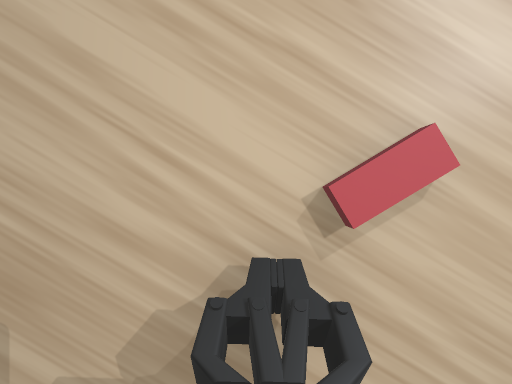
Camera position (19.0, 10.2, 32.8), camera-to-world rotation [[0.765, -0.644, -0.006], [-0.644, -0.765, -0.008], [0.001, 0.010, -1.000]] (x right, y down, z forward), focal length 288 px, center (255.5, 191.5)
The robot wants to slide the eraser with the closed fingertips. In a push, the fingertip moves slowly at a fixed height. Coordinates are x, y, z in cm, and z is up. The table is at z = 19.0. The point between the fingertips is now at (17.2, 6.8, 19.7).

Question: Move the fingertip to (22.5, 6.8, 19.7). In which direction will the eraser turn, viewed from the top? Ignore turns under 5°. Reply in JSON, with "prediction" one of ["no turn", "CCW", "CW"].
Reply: {"prediction": "no turn"}

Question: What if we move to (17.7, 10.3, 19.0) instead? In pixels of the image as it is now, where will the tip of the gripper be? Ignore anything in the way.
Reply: (233, 205)

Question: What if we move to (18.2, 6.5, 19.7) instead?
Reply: (294, 262)

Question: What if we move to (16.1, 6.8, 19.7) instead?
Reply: (255, 289)
